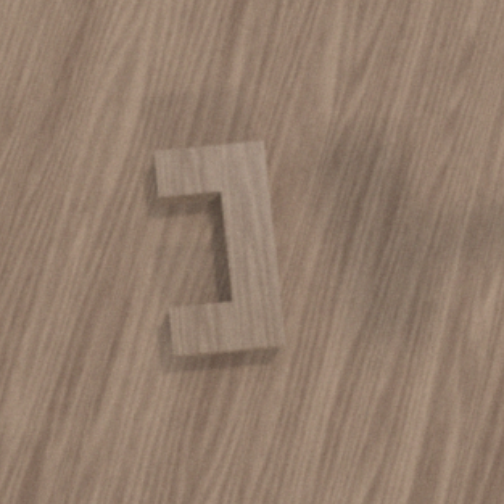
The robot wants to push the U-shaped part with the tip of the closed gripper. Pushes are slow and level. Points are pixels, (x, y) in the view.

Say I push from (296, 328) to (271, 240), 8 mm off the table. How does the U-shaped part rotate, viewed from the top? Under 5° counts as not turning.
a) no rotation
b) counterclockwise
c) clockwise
a
